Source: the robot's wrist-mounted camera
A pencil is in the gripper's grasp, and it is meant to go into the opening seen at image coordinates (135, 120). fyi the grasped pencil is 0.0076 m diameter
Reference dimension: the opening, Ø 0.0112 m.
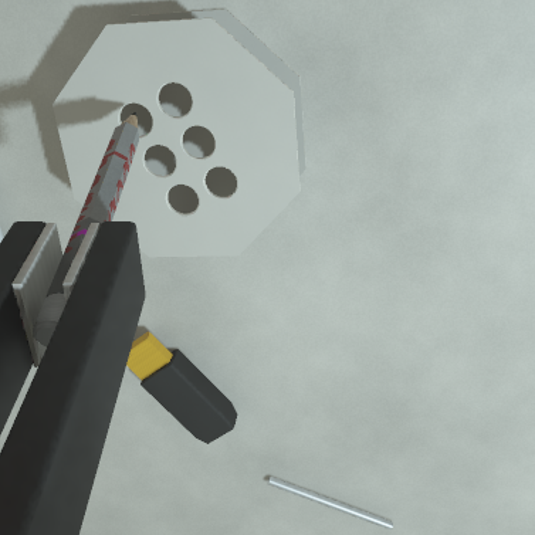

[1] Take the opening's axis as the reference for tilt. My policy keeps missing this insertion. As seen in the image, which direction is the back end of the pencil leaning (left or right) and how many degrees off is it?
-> Right, 7 degrees
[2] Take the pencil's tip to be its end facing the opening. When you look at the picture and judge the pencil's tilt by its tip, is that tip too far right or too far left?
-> The tip is too far left.
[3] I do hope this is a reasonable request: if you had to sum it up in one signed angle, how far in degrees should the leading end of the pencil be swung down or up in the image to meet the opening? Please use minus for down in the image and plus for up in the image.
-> -11°
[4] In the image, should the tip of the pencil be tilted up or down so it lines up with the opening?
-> down
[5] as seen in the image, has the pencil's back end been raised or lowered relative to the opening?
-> it's been lowered.
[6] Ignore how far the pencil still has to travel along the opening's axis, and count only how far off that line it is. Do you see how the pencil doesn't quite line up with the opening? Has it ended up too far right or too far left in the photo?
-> It's ended up too far right.
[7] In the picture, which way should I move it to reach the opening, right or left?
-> left
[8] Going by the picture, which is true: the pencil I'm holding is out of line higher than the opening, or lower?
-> higher
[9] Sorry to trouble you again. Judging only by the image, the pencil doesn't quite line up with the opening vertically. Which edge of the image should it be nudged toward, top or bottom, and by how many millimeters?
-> Bottom, 4.7 mm
